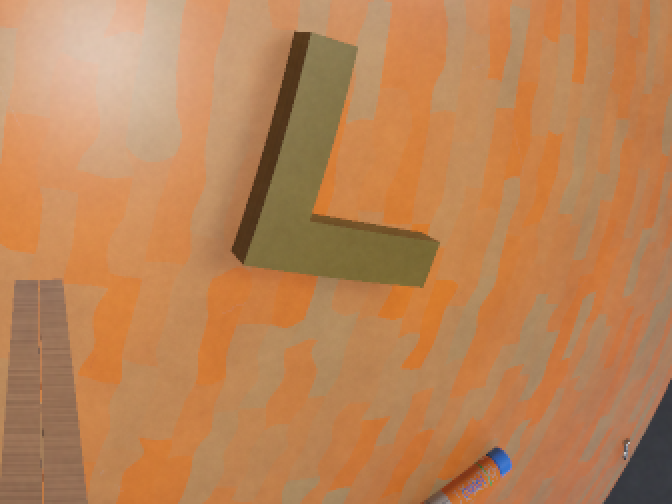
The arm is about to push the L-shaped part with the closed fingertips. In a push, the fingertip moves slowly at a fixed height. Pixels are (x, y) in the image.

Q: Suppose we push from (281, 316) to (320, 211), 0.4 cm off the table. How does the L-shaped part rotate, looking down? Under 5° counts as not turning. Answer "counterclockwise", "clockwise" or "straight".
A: straight
